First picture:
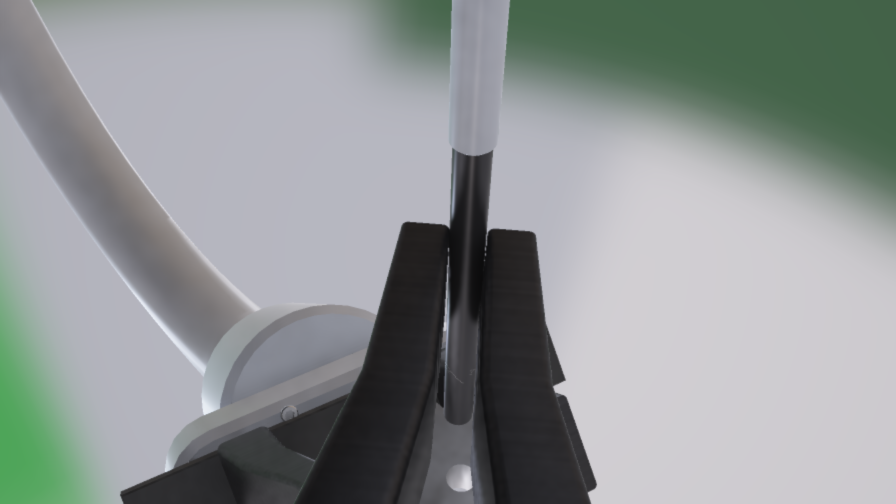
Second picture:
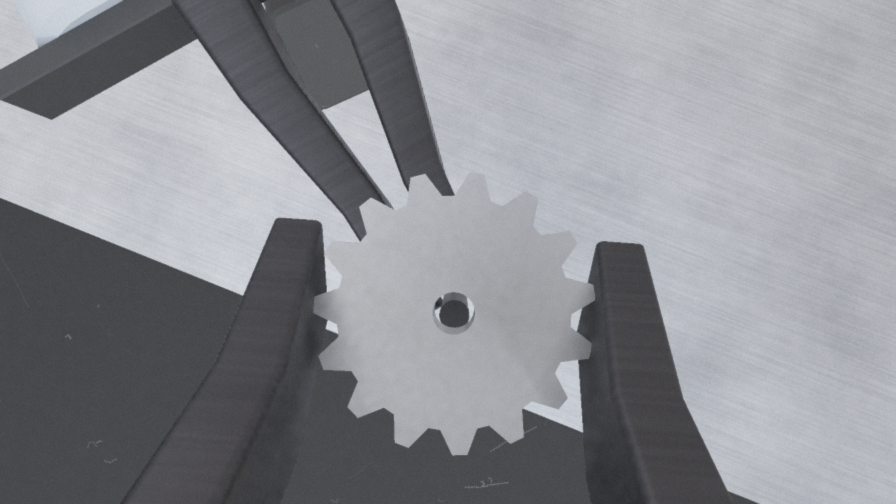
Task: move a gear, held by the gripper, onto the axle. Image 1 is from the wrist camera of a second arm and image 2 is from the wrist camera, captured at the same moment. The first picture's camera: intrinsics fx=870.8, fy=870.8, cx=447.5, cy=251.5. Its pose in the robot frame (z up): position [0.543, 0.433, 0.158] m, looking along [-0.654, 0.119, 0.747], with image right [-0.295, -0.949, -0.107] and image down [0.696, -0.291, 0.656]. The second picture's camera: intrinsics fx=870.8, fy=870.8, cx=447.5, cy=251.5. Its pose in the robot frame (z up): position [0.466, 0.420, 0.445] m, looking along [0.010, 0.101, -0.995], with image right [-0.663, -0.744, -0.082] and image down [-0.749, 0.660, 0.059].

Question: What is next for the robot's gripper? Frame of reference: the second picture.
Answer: Shift the gear 3 mm down in the image. Then guide it straight on.

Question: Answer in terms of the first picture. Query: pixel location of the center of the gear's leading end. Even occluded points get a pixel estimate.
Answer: (461, 477)

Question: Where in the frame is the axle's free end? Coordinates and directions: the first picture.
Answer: (458, 412)

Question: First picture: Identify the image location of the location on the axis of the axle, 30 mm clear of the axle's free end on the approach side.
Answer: (453, 490)

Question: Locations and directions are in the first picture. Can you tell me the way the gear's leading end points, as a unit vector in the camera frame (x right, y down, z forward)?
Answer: [0.03, -0.67, -0.74]

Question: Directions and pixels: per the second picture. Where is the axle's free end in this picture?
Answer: (454, 315)

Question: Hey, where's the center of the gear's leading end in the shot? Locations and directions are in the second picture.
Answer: (454, 308)

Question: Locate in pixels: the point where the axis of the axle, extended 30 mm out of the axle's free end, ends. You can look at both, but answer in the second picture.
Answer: (453, 332)

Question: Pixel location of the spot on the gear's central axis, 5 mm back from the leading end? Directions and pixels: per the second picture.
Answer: (453, 310)

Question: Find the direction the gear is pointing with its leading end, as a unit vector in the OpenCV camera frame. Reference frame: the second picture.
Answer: [0.02, -0.01, 1.00]

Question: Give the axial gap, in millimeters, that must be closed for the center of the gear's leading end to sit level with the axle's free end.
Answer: 20 mm

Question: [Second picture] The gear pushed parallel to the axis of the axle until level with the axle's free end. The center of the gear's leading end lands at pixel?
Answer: (454, 299)

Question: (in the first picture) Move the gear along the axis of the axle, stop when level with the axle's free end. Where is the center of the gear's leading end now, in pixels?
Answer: (464, 424)
